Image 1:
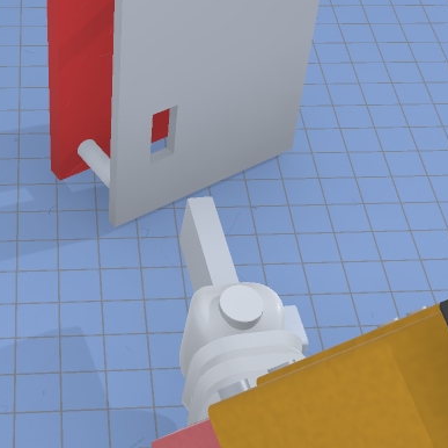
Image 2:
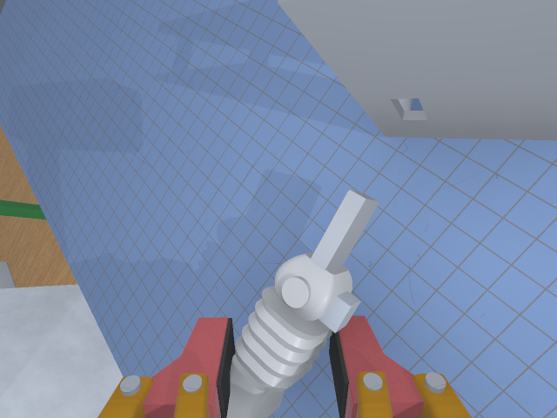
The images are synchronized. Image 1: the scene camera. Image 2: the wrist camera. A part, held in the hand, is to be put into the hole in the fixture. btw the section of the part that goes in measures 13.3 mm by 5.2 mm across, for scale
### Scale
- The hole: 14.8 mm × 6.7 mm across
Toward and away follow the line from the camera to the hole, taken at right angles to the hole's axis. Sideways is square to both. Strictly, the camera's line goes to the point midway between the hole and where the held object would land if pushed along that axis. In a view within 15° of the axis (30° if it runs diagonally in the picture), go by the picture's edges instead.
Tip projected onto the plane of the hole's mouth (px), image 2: [380, 112]
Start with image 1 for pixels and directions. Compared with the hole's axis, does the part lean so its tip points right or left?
Right
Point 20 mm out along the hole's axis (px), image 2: [396, 184]
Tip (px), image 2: [365, 195]
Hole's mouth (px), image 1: [163, 135]
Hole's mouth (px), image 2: [409, 110]
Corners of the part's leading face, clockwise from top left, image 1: [187, 198], [210, 196], [202, 235], [179, 237]
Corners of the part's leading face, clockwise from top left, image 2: [349, 189], [364, 193], [379, 201], [365, 198]
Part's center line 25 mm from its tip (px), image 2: [322, 270]
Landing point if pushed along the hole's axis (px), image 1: [132, 151]
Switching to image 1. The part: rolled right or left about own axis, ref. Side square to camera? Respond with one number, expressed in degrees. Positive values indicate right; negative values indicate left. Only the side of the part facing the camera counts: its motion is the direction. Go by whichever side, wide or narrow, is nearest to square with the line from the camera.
+18
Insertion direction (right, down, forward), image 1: [-0.56, -0.59, 0.59]
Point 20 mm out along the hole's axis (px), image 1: [215, 188]
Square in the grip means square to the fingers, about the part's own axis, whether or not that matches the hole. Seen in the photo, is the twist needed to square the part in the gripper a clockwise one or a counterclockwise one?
It's a clockwise twist.
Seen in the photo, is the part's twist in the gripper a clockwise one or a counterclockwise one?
It's a counterclockwise twist.
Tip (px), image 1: [195, 217]
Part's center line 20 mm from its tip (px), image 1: [217, 294]
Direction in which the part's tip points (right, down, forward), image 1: [-0.20, -0.73, 0.65]
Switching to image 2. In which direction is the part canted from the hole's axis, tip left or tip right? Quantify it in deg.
20 degrees right
